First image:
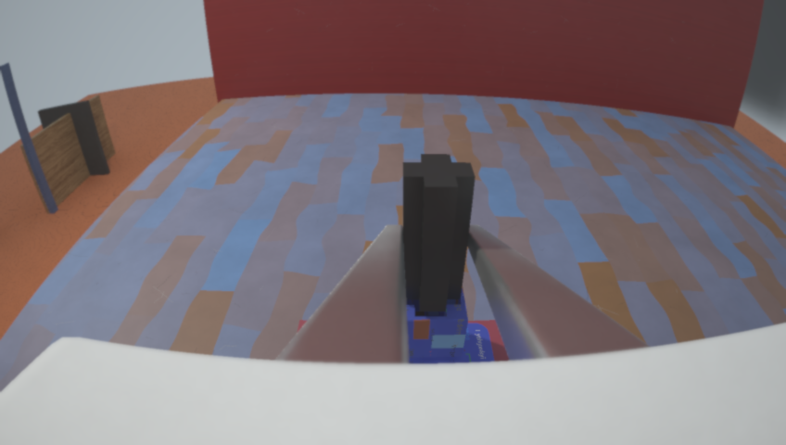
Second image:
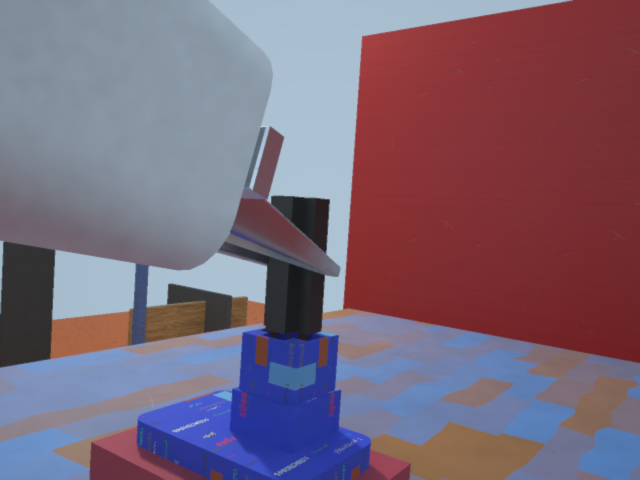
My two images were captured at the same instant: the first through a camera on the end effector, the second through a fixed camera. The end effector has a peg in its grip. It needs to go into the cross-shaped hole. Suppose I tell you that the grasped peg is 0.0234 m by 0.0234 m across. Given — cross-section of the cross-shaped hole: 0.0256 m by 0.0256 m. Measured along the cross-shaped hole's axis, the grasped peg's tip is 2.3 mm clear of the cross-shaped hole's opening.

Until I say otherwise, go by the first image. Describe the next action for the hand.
It's lined up and straight, so slide it straight in.
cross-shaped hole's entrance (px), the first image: [429, 293]
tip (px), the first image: [430, 290]
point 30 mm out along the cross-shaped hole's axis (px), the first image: [433, 236]
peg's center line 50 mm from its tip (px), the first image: [437, 184]
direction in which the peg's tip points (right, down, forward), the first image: [0.01, 0.81, 0.58]
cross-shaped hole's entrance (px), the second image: [291, 333]
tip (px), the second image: [292, 328]
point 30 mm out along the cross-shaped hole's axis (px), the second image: [296, 263]
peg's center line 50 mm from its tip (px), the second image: [299, 211]
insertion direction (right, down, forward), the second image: [-0.07, 1.00, 0.04]
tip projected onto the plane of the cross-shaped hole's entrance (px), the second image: [291, 333]
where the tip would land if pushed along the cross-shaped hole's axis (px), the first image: [430, 294]
